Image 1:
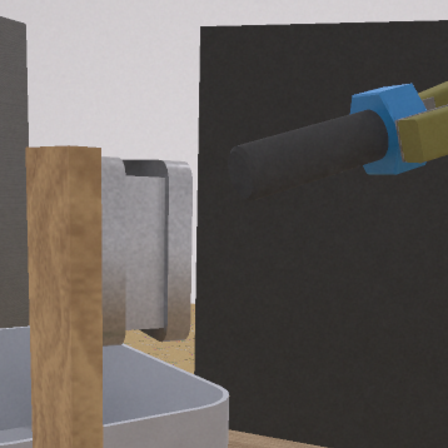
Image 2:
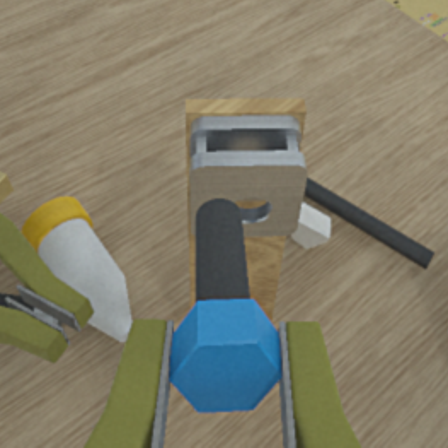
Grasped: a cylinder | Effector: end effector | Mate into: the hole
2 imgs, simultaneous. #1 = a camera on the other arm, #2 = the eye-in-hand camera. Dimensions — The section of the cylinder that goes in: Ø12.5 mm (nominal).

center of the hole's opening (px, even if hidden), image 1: (159,262)
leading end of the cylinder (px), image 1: (239,174)
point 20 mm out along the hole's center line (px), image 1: (238,261)
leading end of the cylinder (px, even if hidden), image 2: (218,214)
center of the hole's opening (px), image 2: (250,210)
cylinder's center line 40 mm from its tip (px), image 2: (225,341)
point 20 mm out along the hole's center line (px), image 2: (254,271)
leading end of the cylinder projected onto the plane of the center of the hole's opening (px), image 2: (217,170)
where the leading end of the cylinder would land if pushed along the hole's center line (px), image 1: (178,171)
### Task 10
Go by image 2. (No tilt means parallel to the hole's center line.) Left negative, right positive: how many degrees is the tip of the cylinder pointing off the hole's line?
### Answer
-2°
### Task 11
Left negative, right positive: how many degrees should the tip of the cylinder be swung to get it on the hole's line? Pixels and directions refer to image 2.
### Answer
2°
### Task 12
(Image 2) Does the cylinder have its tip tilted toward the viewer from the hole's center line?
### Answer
no
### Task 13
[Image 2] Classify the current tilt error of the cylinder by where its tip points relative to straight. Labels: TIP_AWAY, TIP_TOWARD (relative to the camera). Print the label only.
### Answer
TIP_AWAY
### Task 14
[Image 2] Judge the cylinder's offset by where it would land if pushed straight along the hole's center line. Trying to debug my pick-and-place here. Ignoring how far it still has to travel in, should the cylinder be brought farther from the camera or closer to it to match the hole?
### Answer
Farther
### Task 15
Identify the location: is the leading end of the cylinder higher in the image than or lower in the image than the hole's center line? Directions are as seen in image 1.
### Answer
higher
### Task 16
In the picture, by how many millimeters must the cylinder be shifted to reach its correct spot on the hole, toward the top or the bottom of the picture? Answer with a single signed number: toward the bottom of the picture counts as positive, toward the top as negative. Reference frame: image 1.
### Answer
+19.9 mm
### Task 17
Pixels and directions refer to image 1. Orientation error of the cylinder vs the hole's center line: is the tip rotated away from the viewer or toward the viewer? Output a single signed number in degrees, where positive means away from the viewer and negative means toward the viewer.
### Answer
1
